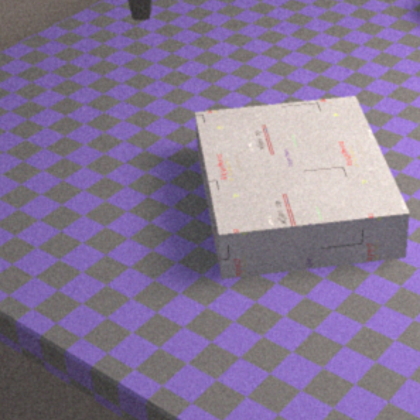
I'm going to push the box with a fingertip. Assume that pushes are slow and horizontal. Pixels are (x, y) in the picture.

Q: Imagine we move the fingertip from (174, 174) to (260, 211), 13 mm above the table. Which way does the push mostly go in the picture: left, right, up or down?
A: right

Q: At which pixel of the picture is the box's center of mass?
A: (293, 180)

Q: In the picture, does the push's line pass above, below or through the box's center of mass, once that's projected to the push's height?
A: Below it

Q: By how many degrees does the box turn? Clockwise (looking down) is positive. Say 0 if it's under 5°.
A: -15
